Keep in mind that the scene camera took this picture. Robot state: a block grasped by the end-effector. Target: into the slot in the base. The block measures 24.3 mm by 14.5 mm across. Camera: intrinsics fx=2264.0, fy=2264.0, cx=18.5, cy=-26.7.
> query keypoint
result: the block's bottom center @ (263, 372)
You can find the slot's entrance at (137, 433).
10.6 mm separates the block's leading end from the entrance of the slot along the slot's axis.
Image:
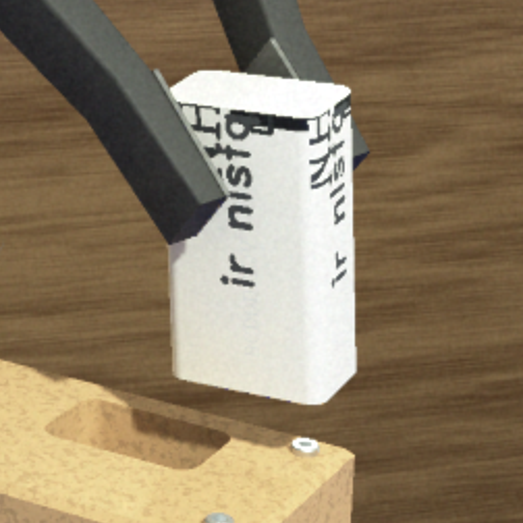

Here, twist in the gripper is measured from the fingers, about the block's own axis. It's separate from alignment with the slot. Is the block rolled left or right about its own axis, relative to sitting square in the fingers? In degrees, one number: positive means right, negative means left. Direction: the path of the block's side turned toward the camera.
25
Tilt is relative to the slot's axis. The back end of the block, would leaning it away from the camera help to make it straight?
Yes
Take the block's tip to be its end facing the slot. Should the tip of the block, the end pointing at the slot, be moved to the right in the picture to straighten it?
No
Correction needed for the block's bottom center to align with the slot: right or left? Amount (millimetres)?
18.0 mm left
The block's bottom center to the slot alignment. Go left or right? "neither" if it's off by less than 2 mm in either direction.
left
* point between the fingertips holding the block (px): (270, 197)
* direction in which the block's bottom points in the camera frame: [0.06, 0.96, 0.26]
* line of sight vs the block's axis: 65°
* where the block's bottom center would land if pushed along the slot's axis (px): (260, 440)
